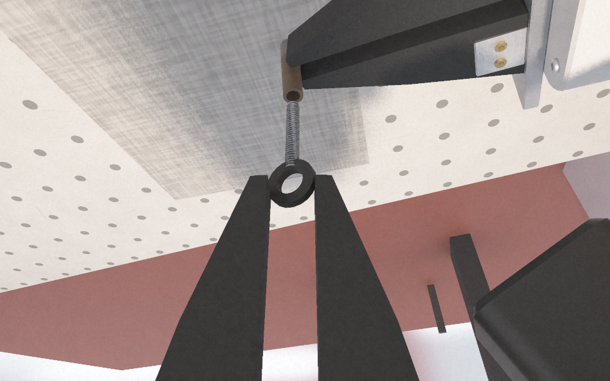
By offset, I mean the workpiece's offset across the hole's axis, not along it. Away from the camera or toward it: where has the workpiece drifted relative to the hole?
Toward it
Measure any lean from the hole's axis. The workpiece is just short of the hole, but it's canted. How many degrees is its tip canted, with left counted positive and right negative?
-4°
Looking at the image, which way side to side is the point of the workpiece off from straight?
Right
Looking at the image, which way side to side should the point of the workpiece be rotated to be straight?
Left
